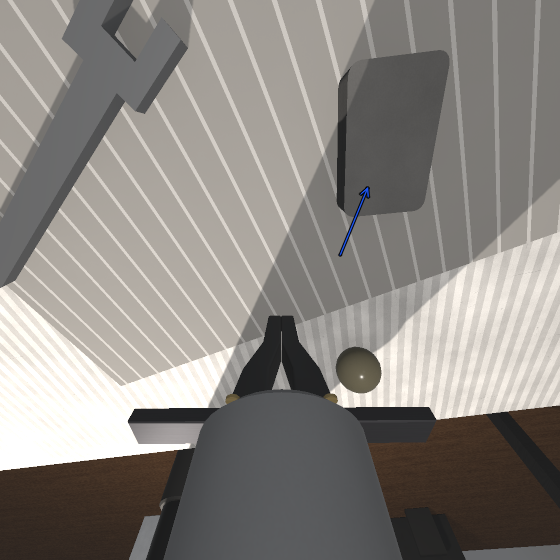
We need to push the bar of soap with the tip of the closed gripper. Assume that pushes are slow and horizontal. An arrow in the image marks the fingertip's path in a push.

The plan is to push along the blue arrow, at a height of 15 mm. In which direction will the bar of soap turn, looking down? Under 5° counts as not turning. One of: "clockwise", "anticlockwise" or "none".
none
